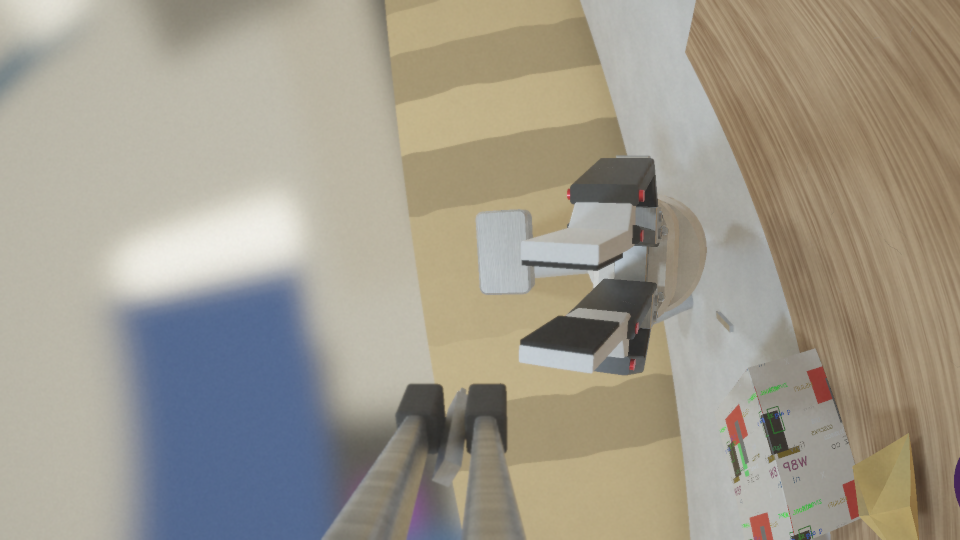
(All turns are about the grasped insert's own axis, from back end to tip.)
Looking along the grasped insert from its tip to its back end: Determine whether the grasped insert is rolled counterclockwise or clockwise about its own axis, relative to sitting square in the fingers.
counterclockwise
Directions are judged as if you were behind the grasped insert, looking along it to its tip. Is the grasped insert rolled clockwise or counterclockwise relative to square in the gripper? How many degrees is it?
28° clockwise
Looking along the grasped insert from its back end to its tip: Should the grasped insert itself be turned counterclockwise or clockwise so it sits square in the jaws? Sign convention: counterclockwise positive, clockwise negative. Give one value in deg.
28
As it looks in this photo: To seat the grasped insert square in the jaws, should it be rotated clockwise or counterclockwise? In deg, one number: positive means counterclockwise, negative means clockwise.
28
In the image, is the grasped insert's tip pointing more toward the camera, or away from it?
away
